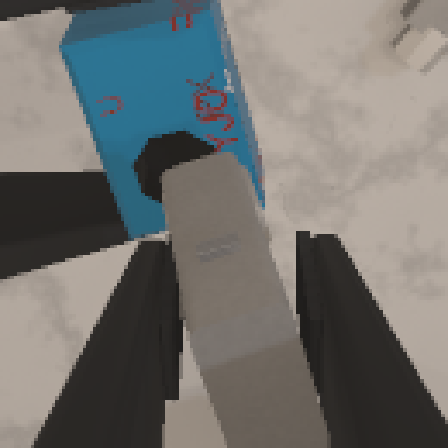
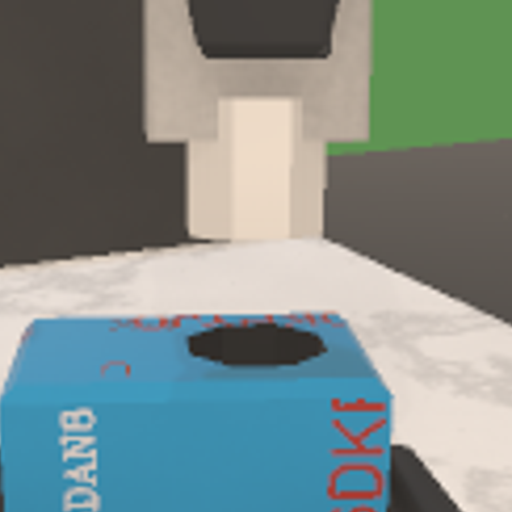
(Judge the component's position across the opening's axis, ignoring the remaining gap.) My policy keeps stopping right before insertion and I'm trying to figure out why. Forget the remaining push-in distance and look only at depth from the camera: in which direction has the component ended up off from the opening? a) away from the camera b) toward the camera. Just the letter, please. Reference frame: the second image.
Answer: a
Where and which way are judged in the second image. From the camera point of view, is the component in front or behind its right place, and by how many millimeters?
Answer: Behind, 4.2 mm
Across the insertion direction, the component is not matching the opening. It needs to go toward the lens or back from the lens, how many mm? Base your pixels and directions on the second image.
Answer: Toward the lens, 4.2 mm.
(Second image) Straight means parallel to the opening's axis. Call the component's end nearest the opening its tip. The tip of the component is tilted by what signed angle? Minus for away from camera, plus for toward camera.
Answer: +8°
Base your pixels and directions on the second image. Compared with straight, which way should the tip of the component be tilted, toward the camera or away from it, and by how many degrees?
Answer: Away from the camera, 8°
